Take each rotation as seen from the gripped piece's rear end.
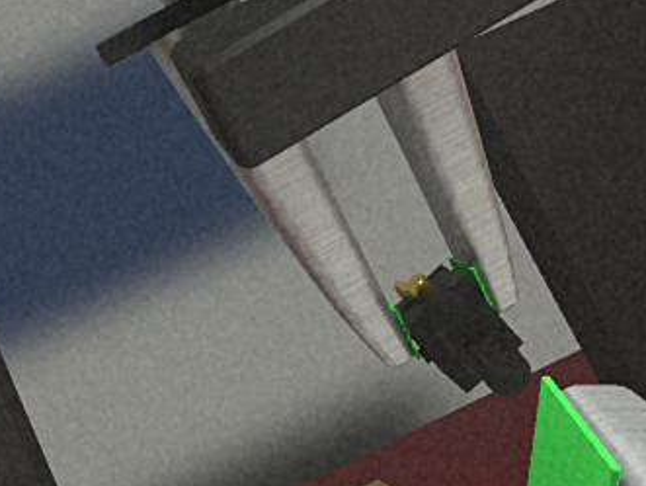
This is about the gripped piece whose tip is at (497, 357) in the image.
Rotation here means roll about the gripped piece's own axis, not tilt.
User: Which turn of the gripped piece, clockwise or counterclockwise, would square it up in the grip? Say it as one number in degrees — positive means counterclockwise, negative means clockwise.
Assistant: +15

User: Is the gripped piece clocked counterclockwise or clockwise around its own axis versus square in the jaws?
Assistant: clockwise
